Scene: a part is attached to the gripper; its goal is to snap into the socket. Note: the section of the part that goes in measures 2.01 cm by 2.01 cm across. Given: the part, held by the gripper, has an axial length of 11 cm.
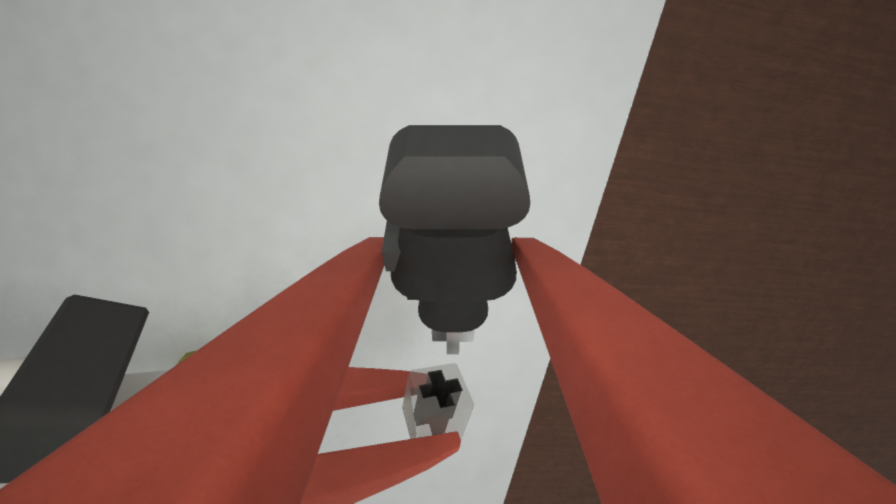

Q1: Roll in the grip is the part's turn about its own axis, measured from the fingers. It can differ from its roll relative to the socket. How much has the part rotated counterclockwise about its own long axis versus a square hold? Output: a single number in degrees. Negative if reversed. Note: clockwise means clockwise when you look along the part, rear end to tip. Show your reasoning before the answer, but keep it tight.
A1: Across its tip, its midline runs from (433, 336) to (472, 336)
Square in the fingers, that would run from (433, 336) to (472, 336)
So it's rolled about 0°
Answer: 0
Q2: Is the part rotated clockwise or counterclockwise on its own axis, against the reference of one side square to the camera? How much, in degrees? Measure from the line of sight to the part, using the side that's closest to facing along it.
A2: Counterclockwise, 1°
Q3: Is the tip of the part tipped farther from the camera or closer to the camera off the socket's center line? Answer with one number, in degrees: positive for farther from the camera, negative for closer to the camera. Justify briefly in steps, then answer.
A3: If it were straight, the part would be seen about 45° from end-on
It's seen about 28° from end-on
Its rear end leans 45 - 28 = 17° closer to the camera, so its tip points farther from the camera
Answer: 17
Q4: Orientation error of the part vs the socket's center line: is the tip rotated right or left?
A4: Right
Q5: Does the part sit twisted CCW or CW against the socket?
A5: It sits twisted 18° CW.
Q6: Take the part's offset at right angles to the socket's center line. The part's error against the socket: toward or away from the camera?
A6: Away
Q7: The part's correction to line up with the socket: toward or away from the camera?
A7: Toward
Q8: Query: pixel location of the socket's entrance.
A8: (440, 388)
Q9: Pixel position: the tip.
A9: (452, 336)
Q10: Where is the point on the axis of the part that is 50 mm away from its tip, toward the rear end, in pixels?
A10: (453, 274)
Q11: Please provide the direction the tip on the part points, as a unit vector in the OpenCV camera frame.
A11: [0.00, 0.66, 0.76]
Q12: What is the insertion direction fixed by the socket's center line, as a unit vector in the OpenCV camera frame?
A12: [-0.19, 0.82, 0.54]
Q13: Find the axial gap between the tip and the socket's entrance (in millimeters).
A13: 31.5 mm
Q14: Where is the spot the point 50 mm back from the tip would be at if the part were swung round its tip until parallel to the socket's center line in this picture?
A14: (475, 254)
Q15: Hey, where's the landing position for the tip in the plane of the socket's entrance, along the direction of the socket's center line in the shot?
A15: (441, 377)
